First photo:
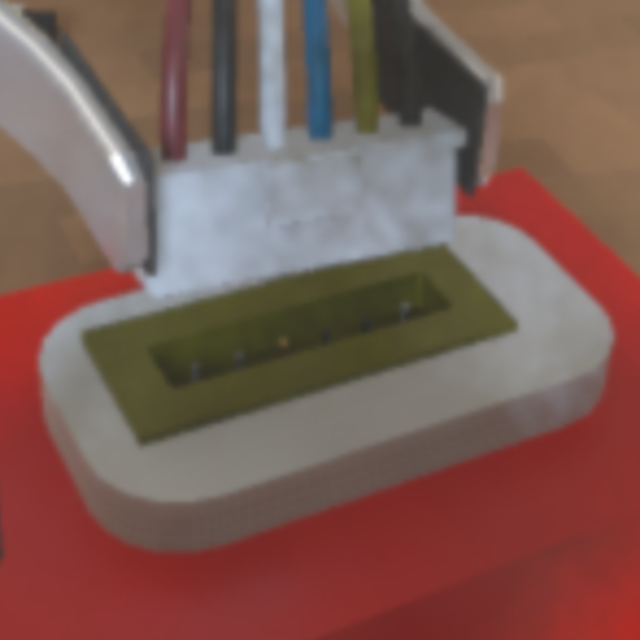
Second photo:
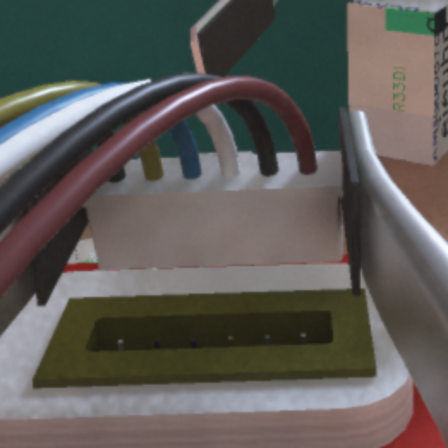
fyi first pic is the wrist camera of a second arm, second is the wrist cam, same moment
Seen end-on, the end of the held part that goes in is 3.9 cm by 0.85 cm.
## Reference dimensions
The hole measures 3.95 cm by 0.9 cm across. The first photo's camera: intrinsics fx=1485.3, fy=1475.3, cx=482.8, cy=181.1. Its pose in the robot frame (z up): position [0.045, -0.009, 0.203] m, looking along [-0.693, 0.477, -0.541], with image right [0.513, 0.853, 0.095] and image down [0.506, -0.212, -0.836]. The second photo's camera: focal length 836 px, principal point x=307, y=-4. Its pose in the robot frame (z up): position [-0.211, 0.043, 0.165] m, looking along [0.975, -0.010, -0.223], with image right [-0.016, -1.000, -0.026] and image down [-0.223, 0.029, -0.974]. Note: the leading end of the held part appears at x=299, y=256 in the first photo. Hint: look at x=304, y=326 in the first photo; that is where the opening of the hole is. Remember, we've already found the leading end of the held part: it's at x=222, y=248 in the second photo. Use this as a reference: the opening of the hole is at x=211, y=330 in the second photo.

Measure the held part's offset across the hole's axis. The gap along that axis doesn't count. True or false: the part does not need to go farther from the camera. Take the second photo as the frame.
True
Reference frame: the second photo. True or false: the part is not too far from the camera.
False
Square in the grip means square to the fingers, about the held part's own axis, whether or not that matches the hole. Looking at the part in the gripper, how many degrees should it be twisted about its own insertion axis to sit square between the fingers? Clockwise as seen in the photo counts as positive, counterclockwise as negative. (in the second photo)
-3°
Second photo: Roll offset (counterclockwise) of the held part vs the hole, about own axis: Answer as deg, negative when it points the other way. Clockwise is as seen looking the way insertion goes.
-3
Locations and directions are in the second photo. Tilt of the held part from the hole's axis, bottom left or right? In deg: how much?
4° right
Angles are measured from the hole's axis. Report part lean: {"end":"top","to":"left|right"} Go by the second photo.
{"end":"top","to":"left"}
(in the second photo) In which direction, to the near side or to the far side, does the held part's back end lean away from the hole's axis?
Near side
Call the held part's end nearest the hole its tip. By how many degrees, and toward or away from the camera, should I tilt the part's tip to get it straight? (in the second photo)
11 degrees, toward the camera.
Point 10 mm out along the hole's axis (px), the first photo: x=307, y=264
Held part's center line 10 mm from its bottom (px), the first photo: x=297, y=180
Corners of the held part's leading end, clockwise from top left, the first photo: x=131, y=271, x=426, y=218, x=456, y=242, x=153, y=299
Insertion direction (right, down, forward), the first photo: [-0.09, 0.84, 0.54]
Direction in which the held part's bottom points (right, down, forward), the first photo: [-0.03, 0.93, 0.37]
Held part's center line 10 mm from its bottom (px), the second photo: x=215, y=199
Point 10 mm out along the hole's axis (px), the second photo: x=208, y=275
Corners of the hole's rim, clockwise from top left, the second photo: x=96, y=317, x=331, y=310, x=333, y=343, x=83, y=351
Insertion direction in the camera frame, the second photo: [0.03, 0.97, 0.22]
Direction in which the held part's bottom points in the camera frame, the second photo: [0.07, 0.91, 0.42]
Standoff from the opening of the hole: 13.4 mm
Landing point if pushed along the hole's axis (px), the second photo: x=226, y=321
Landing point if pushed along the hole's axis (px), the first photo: x=296, y=341
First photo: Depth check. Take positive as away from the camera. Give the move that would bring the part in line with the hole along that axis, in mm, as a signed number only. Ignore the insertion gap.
+3.0
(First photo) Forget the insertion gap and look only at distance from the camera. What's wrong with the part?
Too close to the camera.
